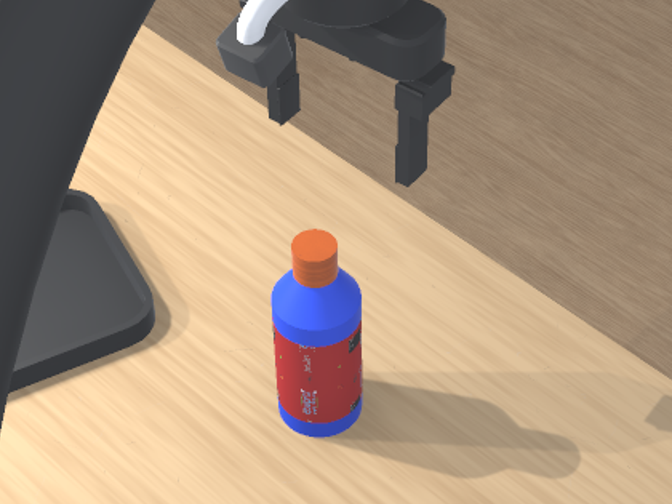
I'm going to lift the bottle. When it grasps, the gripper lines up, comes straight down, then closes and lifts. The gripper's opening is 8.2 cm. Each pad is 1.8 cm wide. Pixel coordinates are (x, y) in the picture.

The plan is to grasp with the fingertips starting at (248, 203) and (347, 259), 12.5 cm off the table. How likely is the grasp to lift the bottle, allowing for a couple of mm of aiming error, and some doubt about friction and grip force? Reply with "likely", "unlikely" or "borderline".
unlikely
